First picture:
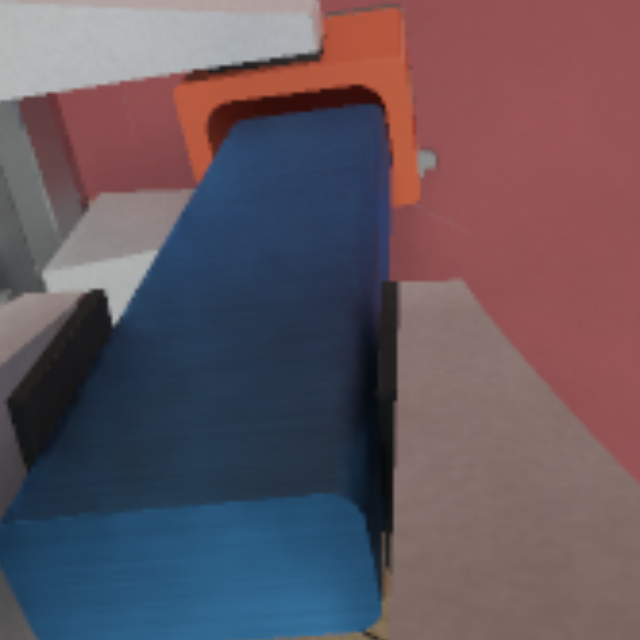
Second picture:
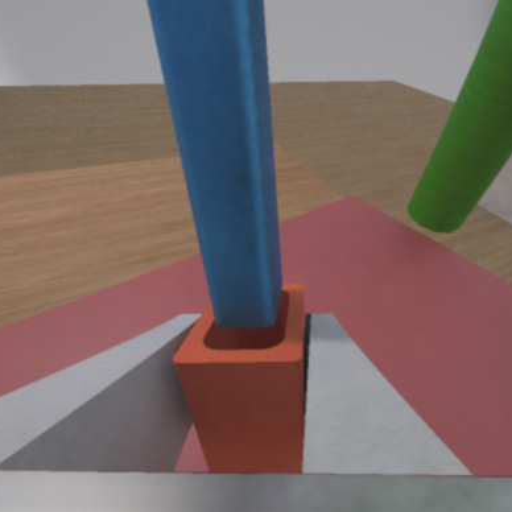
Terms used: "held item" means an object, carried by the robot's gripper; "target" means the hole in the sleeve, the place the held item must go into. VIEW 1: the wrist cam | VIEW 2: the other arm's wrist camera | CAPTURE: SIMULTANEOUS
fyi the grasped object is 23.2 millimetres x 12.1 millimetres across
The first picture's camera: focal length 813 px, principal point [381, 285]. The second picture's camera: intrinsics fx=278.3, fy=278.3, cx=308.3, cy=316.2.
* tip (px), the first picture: [311, 150]
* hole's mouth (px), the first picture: [300, 145]
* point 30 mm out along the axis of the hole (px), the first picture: [274, 228]
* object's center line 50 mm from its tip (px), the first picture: [262, 324]
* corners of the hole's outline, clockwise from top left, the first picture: [200, 105], [382, 81], [396, 184], [224, 205]
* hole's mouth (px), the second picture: [252, 313]
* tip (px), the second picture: [253, 301]
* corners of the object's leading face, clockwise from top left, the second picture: [238, 281], [283, 281], [274, 327], [212, 328]
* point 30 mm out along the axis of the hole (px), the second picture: [233, 165]
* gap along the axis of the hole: 2.3 mm
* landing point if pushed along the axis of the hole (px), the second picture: [254, 309]
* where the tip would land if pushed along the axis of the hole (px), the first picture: [313, 145]
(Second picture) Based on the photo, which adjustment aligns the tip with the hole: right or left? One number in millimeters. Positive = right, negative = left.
-0.6
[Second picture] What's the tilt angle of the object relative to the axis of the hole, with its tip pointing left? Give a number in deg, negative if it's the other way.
0
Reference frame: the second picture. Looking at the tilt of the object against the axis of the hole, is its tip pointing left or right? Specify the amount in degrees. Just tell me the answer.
0 degrees
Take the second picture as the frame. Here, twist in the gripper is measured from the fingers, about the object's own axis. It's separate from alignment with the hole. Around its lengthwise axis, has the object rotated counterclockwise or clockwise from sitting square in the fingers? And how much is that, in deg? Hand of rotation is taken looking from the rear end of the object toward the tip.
counterclockwise, 5 degrees
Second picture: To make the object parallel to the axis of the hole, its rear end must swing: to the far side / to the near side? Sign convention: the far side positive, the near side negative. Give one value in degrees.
0
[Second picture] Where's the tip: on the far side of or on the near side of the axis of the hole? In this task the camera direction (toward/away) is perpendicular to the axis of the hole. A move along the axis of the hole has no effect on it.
far side
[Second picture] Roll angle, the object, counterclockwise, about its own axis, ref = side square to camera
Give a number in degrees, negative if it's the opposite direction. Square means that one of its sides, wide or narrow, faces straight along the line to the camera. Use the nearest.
-13
